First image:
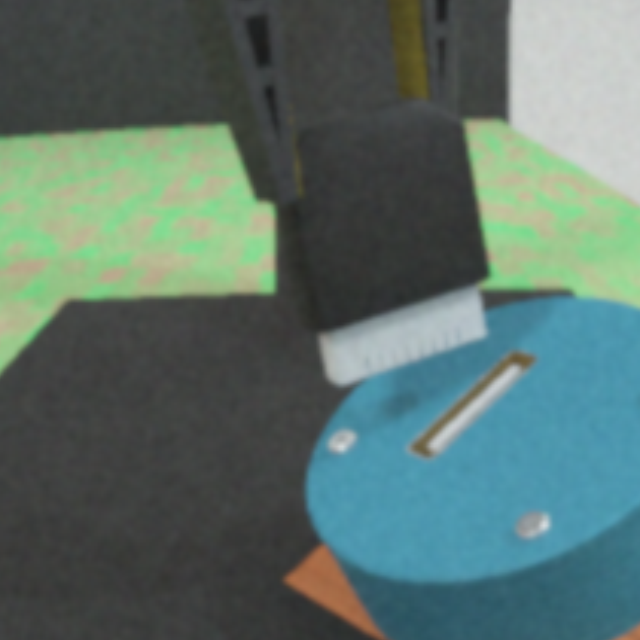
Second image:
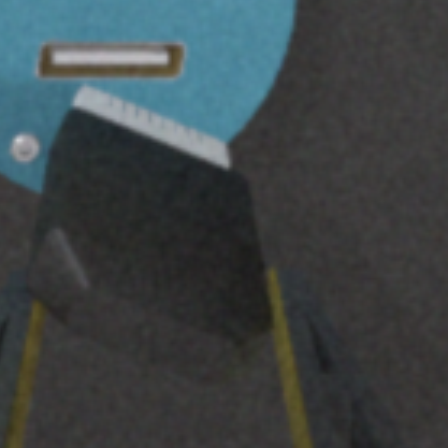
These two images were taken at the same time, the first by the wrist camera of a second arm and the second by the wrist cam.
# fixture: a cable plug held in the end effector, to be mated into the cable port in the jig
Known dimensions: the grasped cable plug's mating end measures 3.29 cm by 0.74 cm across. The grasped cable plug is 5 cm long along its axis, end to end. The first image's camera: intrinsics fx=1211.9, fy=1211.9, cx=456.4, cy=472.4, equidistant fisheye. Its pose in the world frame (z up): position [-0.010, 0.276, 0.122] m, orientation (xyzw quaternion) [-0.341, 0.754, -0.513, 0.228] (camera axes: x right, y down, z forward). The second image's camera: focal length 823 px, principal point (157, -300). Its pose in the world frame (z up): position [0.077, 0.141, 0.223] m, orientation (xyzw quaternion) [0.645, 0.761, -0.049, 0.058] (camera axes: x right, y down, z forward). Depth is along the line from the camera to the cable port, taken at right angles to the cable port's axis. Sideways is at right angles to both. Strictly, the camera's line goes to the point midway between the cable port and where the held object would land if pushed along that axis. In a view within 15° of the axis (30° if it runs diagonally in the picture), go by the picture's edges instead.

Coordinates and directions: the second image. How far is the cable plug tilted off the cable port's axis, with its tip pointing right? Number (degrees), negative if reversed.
16

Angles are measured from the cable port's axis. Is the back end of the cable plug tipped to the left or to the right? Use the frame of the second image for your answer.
left

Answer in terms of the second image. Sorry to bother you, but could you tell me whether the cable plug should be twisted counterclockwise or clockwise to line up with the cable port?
Counterclockwise

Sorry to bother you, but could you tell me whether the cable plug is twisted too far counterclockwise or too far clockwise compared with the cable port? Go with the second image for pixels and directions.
Clockwise

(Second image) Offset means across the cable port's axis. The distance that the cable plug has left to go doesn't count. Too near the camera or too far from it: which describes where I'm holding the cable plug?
Too far from it.

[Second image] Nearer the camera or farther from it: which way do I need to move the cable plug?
Nearer the camera.

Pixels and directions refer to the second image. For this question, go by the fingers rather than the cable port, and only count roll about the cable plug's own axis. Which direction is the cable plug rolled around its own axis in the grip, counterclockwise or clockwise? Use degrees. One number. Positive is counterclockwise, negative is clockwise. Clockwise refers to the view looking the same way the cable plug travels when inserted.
-24
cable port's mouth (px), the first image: (473, 402)
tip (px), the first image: (408, 356)
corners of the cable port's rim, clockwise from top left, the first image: (406, 449), (513, 350), (539, 357), (430, 459)
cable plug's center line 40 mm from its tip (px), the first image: (368, 162)
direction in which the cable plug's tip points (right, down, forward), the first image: [0.17, 0.89, 0.43]
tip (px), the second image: (148, 129)
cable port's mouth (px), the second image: (113, 60)
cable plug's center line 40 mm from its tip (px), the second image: (150, 283)
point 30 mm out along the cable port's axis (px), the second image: (155, 138)
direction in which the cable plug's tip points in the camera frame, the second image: [-0.02, -0.09, 1.00]
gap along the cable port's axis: 14.2 mm
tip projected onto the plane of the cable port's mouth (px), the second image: (129, 93)
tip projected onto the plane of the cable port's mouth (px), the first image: (433, 409)
